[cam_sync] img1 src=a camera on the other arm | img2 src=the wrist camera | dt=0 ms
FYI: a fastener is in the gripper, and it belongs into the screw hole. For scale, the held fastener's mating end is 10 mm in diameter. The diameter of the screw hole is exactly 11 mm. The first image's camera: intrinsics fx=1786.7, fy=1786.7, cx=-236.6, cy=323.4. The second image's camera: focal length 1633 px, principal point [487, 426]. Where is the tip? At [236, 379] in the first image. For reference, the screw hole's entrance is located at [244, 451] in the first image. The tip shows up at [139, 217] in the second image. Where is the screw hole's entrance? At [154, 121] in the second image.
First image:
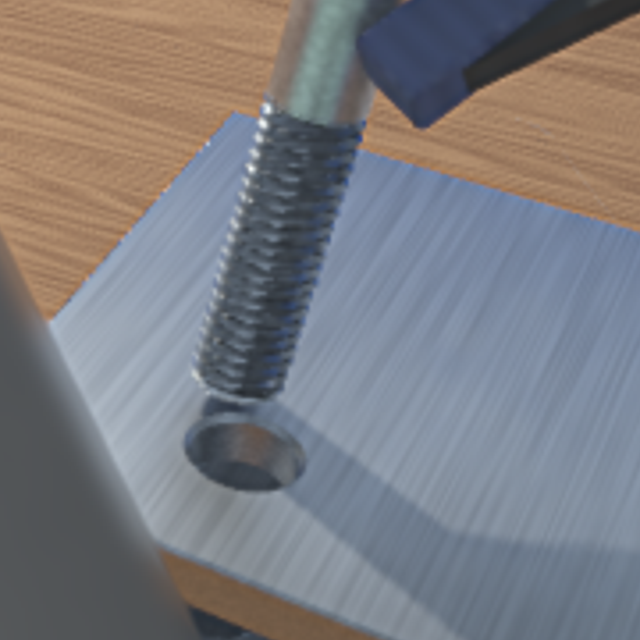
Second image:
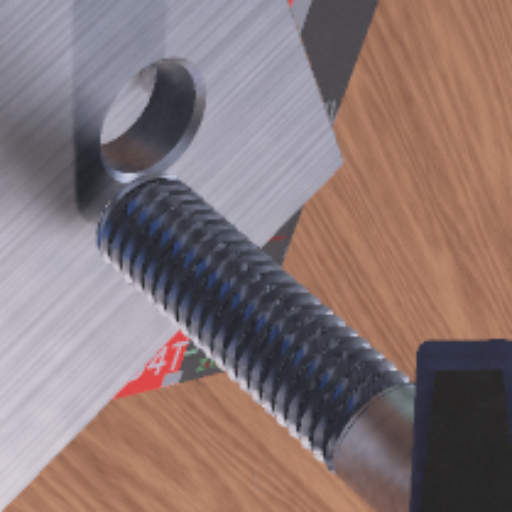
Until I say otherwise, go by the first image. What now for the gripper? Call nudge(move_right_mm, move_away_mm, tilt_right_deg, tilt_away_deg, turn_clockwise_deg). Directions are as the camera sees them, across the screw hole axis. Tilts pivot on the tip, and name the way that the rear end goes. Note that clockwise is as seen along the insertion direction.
nudge(2.4, -7.5, -3, -5, 0)
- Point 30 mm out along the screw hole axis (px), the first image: [300, 204]
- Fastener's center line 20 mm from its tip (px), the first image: [285, 213]
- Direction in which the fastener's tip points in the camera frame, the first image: [-0.10, 0.83, 0.54]
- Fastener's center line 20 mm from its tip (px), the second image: [282, 346]
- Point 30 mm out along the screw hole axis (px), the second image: [407, 294]
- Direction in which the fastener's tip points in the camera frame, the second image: [-0.68, -0.59, 0.43]
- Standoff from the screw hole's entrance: 3.2 mm
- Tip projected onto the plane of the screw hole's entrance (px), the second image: [115, 200]
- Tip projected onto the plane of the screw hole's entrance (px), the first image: [231, 402]
